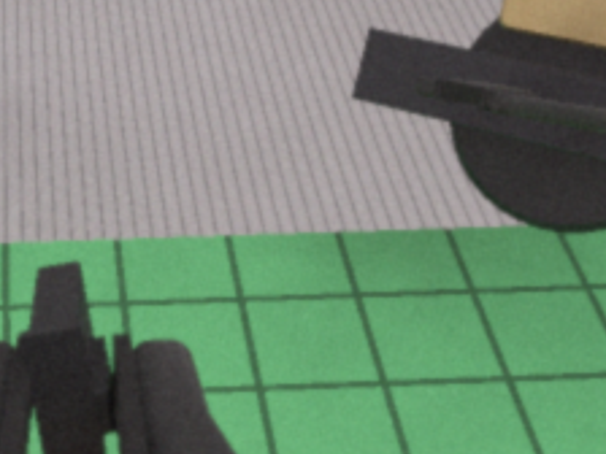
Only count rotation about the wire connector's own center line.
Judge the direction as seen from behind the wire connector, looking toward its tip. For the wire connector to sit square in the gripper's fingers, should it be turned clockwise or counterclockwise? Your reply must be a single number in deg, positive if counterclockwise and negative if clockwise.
-10
